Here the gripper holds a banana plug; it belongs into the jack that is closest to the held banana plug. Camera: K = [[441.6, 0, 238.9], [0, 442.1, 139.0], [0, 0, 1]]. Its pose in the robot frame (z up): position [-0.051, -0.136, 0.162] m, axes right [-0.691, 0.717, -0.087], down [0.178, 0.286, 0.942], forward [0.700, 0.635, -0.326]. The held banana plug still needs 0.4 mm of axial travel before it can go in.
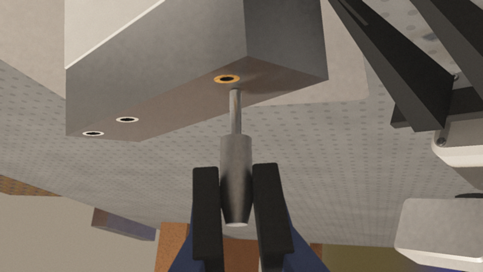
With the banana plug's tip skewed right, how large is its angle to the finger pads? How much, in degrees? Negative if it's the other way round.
3.6
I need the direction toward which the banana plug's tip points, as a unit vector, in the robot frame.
[0.09, -0.05, -0.99]
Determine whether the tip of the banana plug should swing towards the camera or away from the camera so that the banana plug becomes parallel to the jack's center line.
Towards
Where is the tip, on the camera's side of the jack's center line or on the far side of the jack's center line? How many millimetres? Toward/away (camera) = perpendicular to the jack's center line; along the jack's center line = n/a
11.9 mm to the far side
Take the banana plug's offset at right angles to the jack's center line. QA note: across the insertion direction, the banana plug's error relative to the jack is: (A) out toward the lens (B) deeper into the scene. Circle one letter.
B
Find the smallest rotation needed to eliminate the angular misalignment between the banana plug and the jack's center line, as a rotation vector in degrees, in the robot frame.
[-9, 5, -1]
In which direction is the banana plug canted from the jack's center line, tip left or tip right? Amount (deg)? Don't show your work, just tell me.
3.2° right
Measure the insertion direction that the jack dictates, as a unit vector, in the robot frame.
[0.00, -0.21, -0.98]
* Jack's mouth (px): (226, 78)
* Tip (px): (235, 90)
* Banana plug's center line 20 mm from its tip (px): (235, 145)
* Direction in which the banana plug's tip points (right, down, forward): [-0.01, -0.94, 0.35]
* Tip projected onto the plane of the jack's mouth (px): (235, 89)
